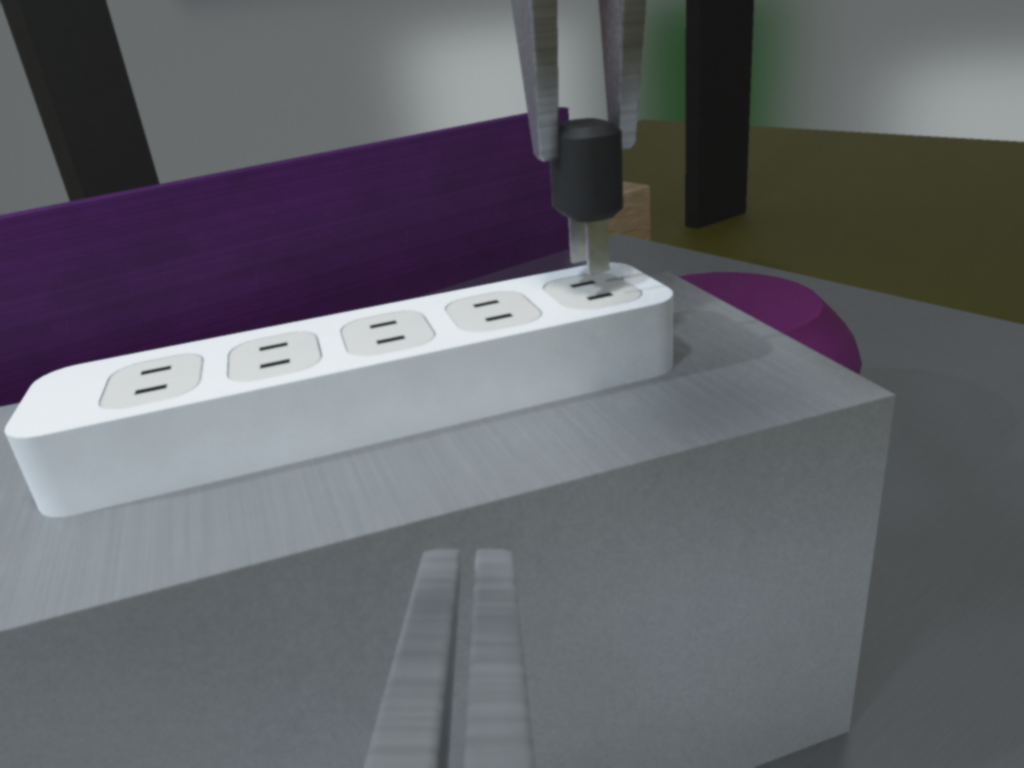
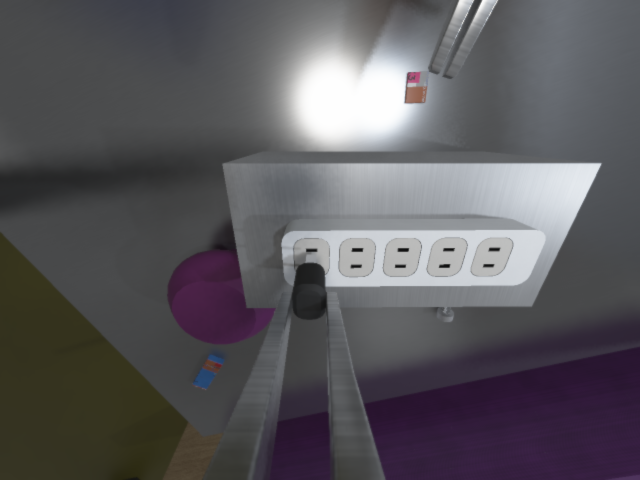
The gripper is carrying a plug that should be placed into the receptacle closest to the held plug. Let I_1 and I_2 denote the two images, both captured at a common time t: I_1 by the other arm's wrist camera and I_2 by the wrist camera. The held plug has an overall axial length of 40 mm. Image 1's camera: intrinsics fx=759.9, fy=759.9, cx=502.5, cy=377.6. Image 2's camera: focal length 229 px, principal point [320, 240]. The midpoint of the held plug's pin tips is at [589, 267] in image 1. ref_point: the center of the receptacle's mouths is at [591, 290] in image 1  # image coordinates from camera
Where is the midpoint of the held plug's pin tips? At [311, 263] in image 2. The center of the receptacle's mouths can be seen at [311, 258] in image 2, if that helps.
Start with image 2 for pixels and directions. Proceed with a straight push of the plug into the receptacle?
Yes. It's lined up and straight, so slide it straight in.
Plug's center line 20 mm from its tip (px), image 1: [586, 198]
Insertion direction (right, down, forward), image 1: [0.10, 0.90, 0.43]
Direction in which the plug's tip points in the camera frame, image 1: [0.09, 0.90, 0.43]
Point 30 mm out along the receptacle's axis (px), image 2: [310, 284]
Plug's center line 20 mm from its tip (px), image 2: [310, 281]
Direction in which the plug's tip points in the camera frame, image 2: [0.00, -0.41, 0.91]
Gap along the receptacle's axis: 7 mm
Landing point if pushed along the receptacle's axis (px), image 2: [311, 258]
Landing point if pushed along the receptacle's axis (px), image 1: [590, 290]
